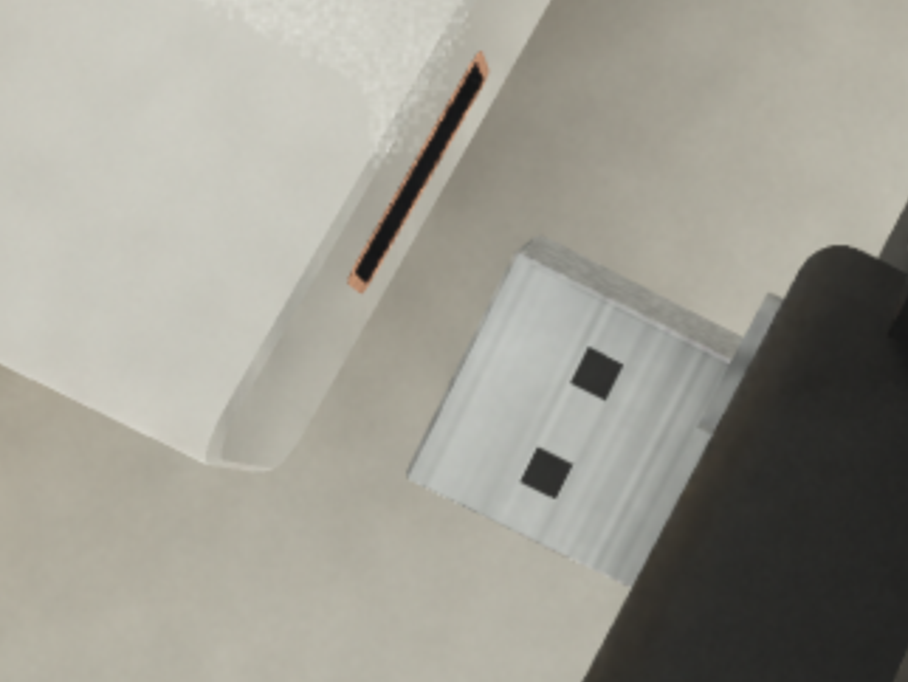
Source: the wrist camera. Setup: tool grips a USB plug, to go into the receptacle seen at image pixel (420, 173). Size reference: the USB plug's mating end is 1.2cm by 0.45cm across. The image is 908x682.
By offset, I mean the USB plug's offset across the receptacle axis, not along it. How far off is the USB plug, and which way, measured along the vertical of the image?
6.6 mm toward the bottom
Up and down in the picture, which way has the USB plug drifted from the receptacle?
Down
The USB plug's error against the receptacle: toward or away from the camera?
Toward
